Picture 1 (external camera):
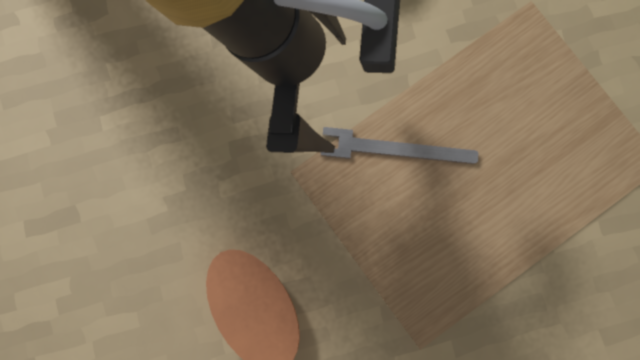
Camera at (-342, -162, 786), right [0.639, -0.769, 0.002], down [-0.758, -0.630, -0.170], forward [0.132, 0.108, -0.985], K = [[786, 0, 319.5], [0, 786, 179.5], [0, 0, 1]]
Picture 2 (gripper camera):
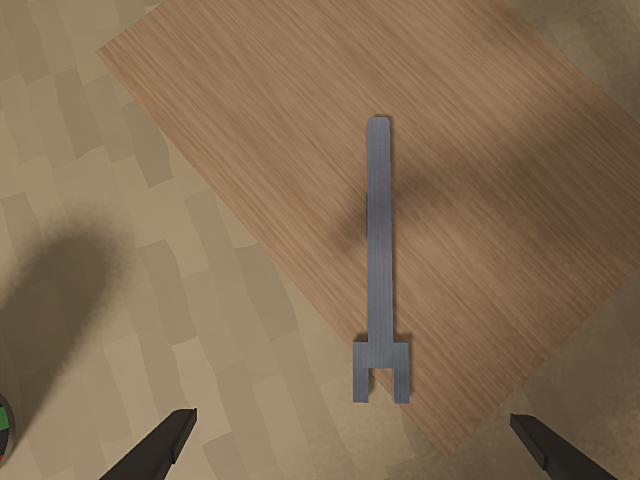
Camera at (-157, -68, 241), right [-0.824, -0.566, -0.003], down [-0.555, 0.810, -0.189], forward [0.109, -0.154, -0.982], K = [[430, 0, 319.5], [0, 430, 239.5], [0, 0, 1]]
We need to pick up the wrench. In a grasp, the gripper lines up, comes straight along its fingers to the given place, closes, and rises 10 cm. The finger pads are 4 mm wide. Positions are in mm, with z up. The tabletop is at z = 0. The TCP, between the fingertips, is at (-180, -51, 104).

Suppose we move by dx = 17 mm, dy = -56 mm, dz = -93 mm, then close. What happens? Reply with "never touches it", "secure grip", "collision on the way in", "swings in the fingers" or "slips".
never touches it
